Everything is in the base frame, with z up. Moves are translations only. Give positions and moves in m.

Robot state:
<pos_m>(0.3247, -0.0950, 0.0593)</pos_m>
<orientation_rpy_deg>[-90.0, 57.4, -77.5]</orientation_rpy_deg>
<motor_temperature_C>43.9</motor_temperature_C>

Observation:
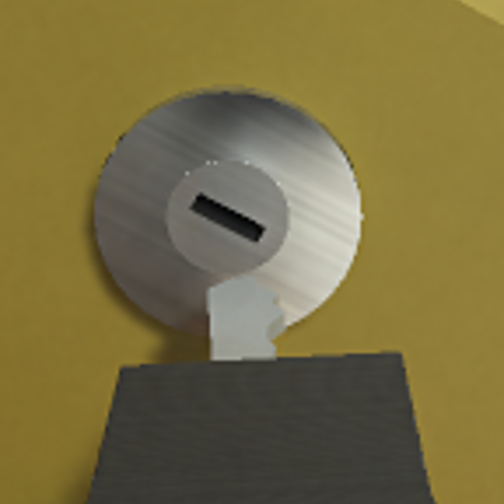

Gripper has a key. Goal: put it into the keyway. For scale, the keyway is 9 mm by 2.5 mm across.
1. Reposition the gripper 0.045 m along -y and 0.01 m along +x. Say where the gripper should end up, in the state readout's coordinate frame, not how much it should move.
(0.3347, -0.1400, 0.0593)
